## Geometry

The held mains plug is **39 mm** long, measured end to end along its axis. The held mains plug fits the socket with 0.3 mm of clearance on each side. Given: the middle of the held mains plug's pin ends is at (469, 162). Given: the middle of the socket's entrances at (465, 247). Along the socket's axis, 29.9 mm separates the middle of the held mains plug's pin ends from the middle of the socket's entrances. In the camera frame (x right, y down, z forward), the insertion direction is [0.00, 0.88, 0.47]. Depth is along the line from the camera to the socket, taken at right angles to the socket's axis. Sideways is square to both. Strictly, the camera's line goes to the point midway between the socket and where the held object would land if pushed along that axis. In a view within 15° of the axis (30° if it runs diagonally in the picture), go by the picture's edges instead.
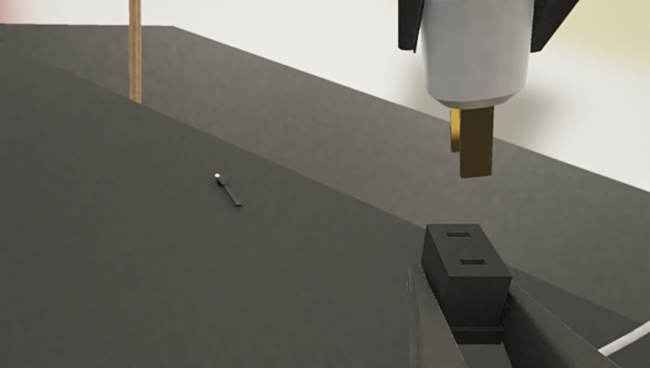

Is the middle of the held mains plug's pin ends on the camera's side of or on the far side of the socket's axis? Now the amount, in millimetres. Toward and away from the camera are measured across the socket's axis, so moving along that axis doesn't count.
camera's side, 9 mm
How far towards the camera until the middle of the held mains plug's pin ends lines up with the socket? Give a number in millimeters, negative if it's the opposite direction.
-9
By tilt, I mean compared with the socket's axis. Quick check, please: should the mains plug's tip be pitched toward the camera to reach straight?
Yes
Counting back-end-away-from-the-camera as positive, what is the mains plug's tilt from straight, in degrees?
-7 degrees
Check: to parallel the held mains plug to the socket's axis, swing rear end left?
no
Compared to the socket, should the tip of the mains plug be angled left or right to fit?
Left.
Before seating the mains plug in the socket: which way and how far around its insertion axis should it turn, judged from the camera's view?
counterclockwise 8°
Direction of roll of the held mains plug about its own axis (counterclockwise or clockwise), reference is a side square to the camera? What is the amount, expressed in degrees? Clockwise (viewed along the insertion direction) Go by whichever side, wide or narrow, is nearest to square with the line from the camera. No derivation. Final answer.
counterclockwise, 11°
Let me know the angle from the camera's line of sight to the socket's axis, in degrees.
56°
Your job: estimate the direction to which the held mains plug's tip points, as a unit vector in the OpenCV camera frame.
[0.19, 0.84, 0.50]
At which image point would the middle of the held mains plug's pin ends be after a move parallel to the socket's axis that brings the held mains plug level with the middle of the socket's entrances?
(449, 263)
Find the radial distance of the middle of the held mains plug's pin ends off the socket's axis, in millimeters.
10 mm
